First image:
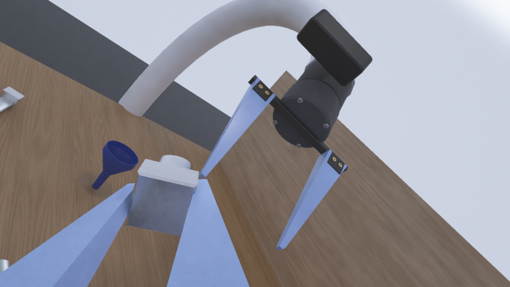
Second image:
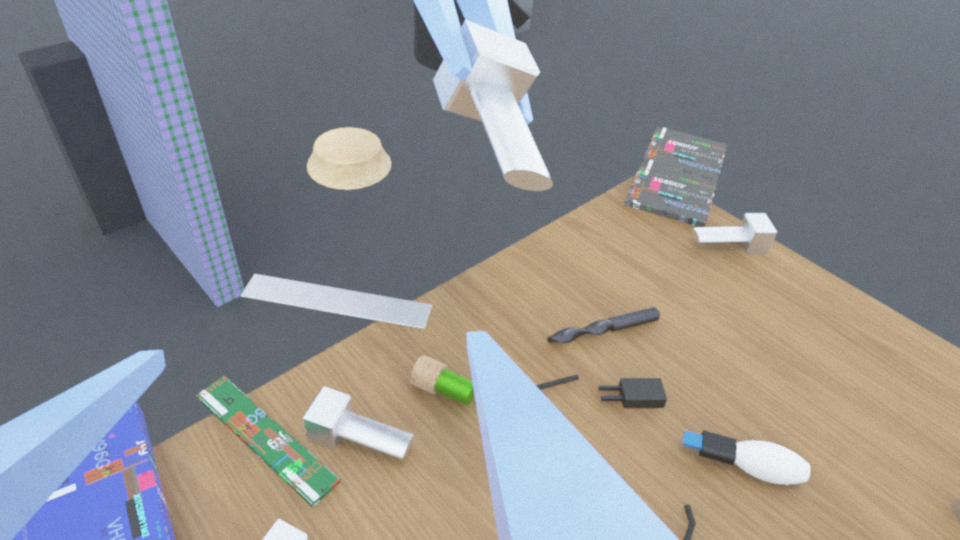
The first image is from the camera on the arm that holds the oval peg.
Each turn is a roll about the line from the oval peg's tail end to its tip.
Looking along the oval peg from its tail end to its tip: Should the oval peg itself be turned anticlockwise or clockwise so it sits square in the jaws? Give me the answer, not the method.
anticlockwise

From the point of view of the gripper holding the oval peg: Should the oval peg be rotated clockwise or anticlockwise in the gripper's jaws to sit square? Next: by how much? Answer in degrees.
anticlockwise, 18°

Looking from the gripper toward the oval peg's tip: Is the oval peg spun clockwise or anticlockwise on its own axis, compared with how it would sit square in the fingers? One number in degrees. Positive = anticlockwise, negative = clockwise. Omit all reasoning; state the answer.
-18
